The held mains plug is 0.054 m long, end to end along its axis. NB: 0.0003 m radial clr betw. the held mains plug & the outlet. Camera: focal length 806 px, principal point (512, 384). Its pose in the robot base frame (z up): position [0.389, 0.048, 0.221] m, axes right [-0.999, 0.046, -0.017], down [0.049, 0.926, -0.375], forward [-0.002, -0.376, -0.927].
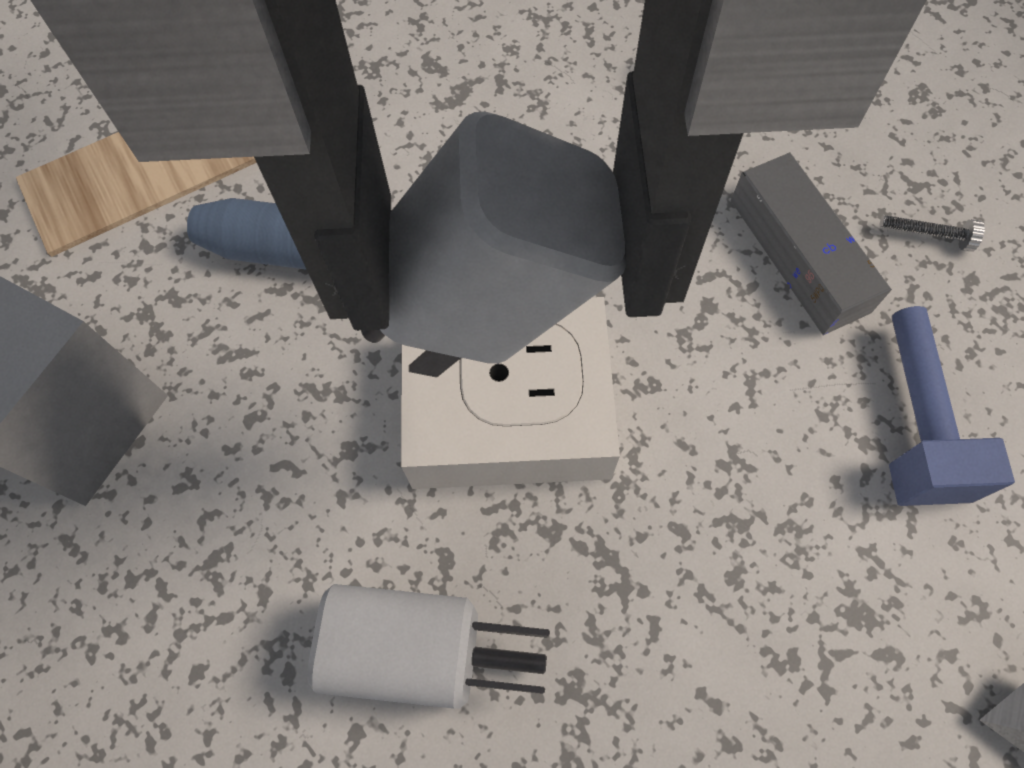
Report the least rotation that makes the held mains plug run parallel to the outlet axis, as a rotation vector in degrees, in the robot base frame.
[-2, 33, 0]
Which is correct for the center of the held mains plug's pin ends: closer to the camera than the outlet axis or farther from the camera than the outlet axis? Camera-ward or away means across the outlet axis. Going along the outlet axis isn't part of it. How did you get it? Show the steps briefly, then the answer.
Leading end at (398, 338), outlet at (521, 371)
Gap along the axis ≈ 52.7 mm
Pushed straight in, it lands at (428, 425)
Its miss has a component of 37.9 px closer to the camera
Scale that way ≈ 3.53 px/mm
Offset = 37.9 / 3.53 = 10.7 mm
Final answer: Closer
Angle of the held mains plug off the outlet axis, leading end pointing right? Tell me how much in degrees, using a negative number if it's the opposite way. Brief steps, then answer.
Leading end at (398, 338)
50 mm back along its center line: (537, 205)
If it were straight, that would be at (347, 188)
The difference has a component of 185.3 px right
At about 6.79 px/mm, that's 185.3 / 6.79 = 27.3 mm
Its upper end leans asin(27.3 / 50) = 33° that way, so its leading end points left
Final answer: -33
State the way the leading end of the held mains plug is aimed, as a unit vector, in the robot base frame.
[0.55, 0.03, -0.84]
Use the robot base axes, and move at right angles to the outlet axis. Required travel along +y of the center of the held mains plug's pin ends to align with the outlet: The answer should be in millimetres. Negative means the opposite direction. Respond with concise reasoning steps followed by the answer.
Move right ≈ 26.4 mm, along [-0.99, -0.12, 0.00]
Move farther from the camera ≈ 10.7 mm, along [0.12, -0.99, 0.00]
y: 26.4 × -0.12 + 10.7 × -0.99 = -13.8 mm
Final answer: -13.8
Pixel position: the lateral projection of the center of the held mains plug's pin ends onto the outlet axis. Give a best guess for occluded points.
(519, 272)
